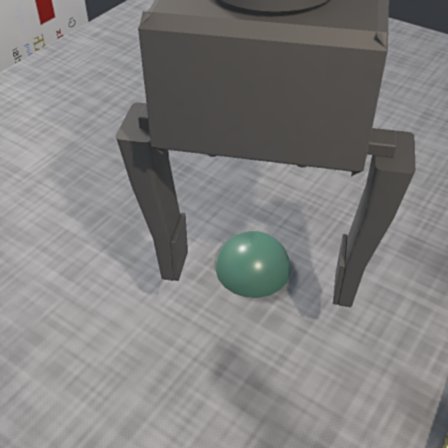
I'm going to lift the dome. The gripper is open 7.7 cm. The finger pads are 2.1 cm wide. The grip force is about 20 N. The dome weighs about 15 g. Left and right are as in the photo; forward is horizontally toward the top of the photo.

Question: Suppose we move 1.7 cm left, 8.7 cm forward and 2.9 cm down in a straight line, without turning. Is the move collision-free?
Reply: Yes
